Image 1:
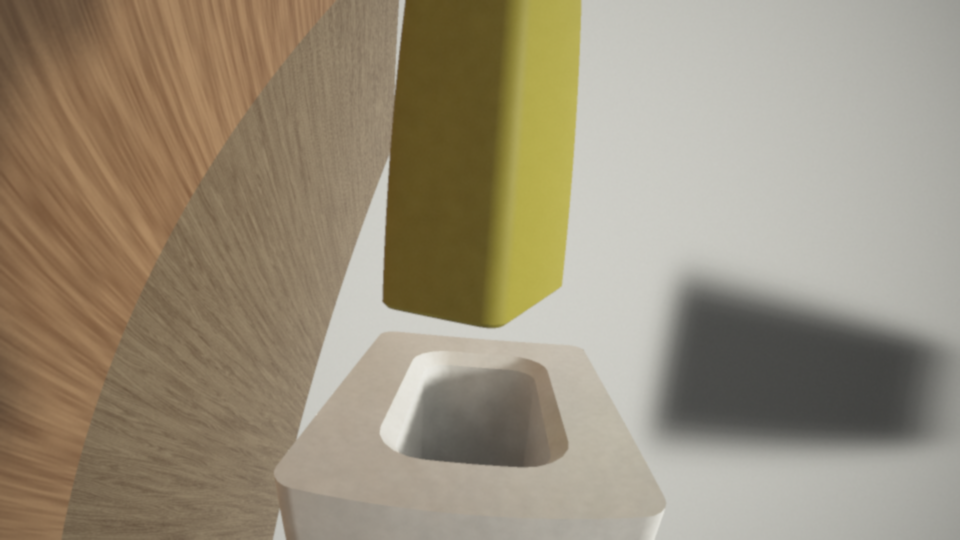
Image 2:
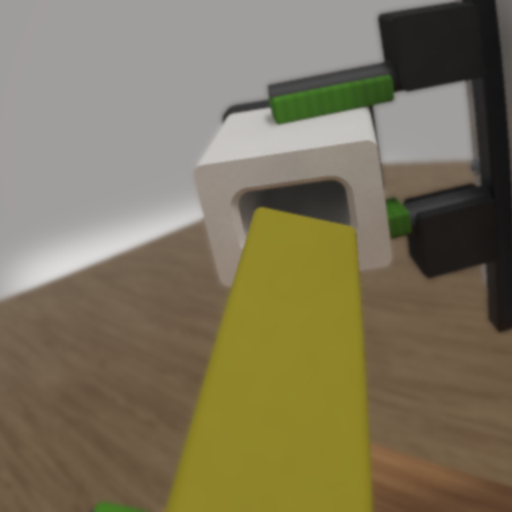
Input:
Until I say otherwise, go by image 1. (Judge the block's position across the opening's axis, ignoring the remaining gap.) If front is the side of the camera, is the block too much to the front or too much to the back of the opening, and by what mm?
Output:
Too much to the front, 1.9 mm.

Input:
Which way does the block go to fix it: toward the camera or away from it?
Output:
Away from the camera, 1.9 mm.

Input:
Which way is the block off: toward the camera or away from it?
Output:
Toward the camera, 1.9 mm.
